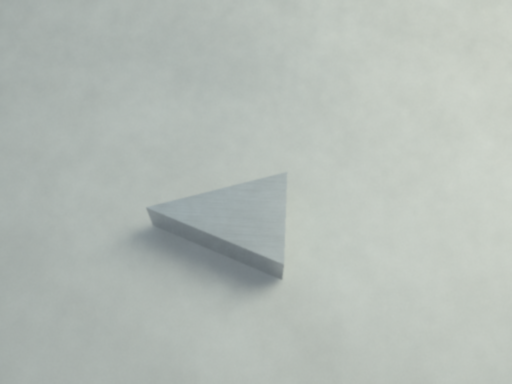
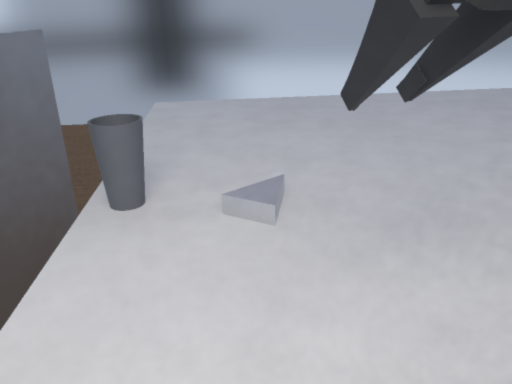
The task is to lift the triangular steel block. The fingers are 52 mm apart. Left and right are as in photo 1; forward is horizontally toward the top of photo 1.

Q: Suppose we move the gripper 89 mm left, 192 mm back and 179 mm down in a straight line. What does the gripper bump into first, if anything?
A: The triangular steel block
